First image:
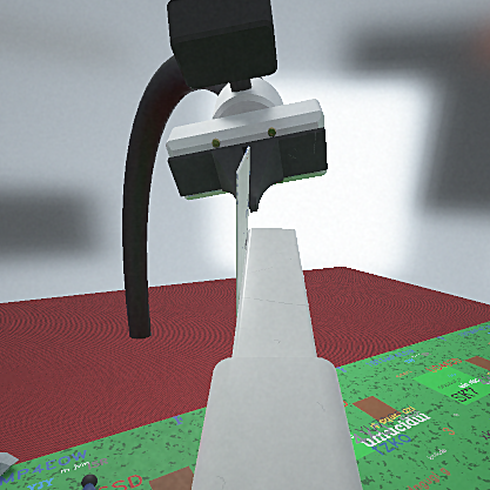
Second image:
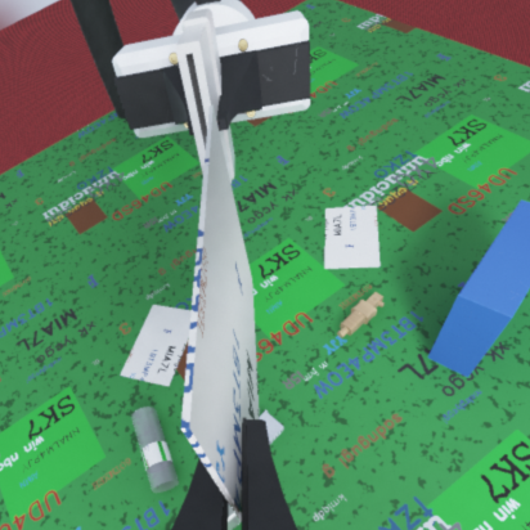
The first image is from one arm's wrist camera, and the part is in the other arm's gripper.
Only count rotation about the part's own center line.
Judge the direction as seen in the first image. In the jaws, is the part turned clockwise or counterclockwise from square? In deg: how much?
clockwise, 13°

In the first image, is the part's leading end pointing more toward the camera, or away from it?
toward

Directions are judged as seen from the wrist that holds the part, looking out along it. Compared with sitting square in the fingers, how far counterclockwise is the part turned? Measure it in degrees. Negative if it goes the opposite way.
13
